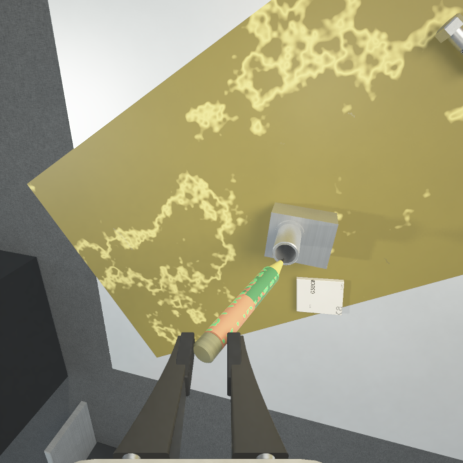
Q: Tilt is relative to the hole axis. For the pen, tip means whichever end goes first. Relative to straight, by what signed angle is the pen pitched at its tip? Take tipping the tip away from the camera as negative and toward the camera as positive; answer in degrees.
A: +4°
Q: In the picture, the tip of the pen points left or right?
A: right
